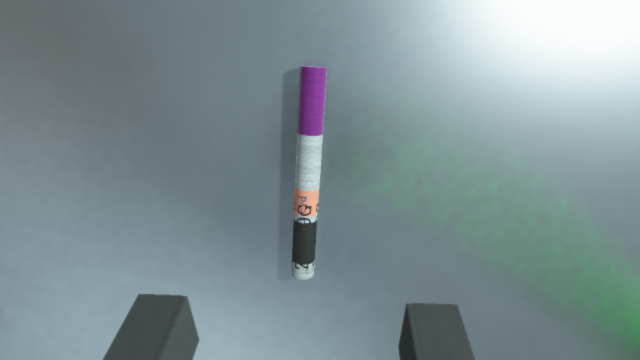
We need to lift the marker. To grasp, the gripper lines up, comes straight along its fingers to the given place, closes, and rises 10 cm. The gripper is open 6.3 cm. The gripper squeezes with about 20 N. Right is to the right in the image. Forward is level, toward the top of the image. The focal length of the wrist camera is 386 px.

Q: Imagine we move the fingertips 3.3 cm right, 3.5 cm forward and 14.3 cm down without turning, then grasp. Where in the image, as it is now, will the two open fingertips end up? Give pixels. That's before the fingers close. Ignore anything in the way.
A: [320, 124] and [422, 126]

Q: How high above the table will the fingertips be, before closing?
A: 0.6 cm

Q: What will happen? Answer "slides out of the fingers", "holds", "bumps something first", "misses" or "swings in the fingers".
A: bumps something first
